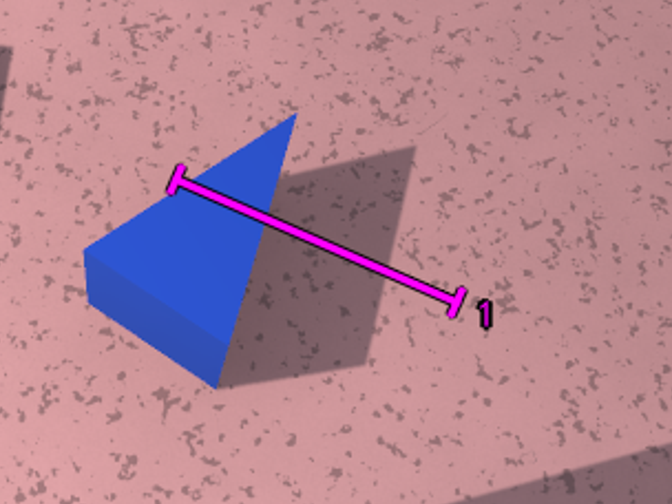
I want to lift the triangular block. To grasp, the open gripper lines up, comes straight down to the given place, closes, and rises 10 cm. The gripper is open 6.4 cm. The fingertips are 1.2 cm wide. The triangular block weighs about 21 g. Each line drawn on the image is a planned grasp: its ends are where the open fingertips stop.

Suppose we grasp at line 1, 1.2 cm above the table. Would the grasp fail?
No.
